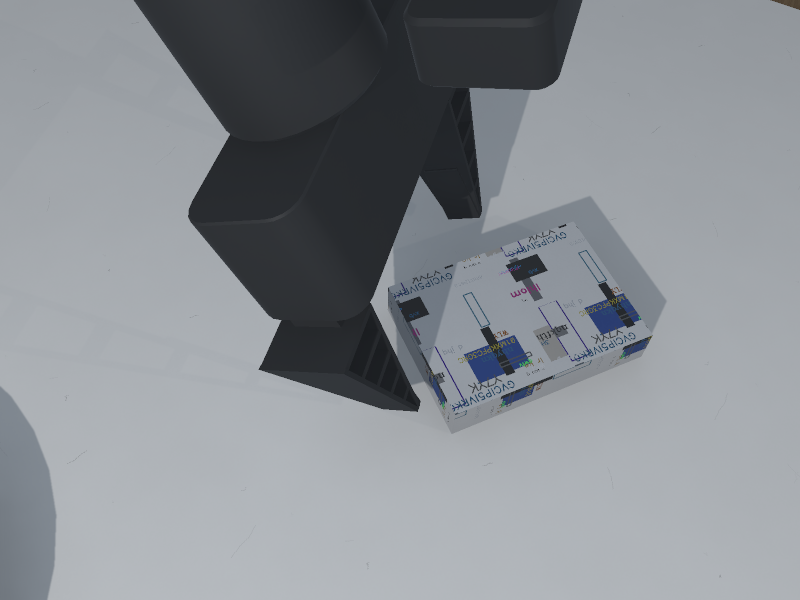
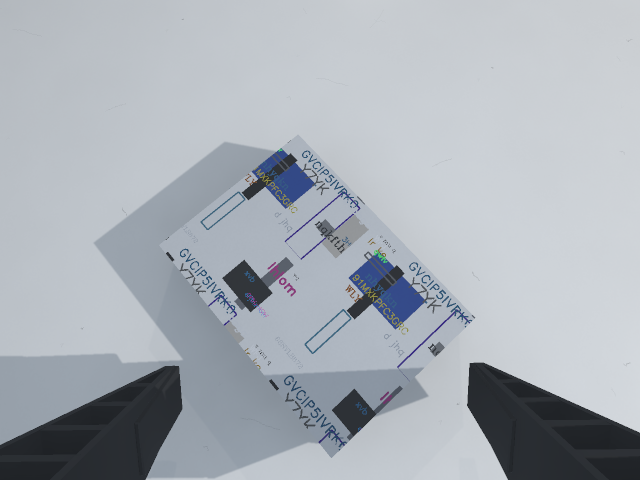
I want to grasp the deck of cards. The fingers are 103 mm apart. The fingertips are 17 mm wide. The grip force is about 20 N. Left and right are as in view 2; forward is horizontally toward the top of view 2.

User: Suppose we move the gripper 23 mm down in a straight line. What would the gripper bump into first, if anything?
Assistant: The table
